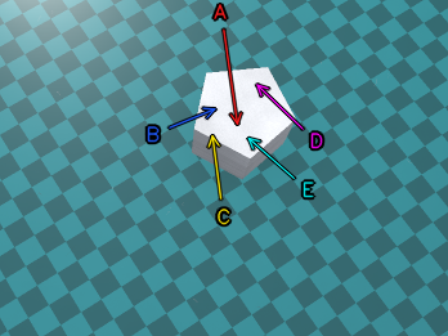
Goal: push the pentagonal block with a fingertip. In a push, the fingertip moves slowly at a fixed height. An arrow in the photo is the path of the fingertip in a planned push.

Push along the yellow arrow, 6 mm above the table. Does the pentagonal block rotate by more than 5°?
Yes.

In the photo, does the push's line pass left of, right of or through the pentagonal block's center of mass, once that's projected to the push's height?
Left of it

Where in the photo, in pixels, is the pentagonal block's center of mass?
(239, 122)

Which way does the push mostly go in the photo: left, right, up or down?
up

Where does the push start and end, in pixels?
From (220, 199) to (212, 136)
